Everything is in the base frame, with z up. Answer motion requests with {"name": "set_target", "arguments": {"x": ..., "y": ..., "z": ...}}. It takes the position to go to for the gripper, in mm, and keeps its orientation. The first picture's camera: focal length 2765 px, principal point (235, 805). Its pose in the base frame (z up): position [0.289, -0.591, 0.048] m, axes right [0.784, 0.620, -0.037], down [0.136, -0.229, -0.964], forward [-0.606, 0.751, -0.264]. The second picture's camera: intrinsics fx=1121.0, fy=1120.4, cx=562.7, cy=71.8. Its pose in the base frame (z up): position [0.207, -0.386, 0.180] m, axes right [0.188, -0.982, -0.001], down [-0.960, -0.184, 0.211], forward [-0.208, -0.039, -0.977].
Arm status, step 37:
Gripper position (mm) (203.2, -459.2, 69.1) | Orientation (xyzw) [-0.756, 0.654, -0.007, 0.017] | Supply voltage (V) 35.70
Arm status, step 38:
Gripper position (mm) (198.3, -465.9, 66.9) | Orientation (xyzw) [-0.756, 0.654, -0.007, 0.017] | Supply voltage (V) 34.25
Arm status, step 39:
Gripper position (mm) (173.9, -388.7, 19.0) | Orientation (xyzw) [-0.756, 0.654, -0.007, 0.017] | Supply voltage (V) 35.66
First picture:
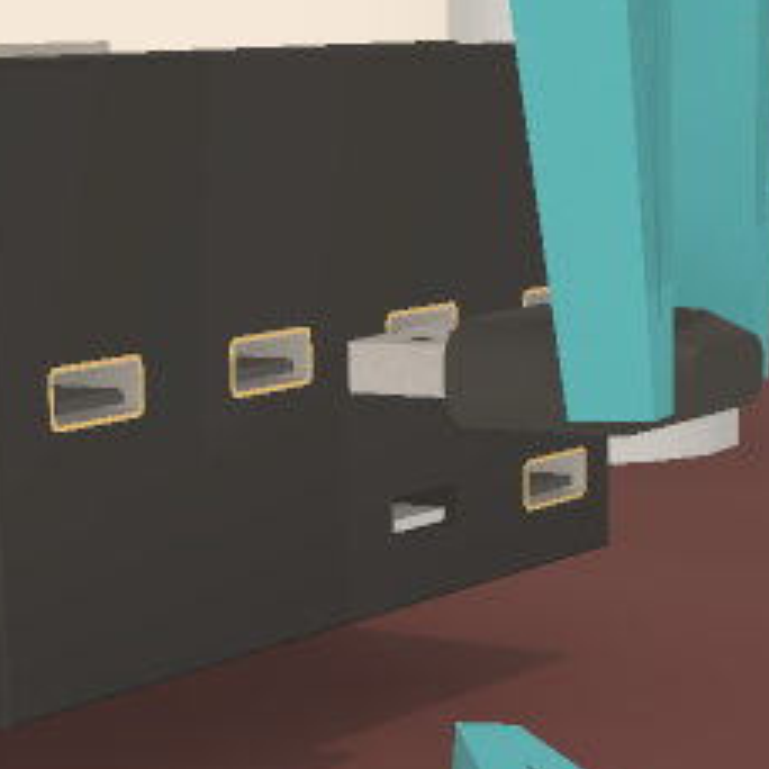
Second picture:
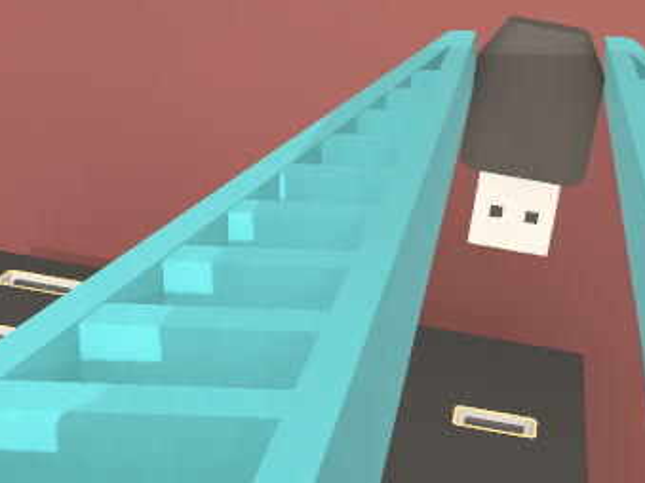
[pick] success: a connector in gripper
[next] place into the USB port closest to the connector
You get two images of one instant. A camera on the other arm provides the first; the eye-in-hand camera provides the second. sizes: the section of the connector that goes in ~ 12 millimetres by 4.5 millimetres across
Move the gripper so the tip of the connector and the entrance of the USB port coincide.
{"name": "set_target", "arguments": {"x": 142.5, "y": -392.2, "z": 14.9}}
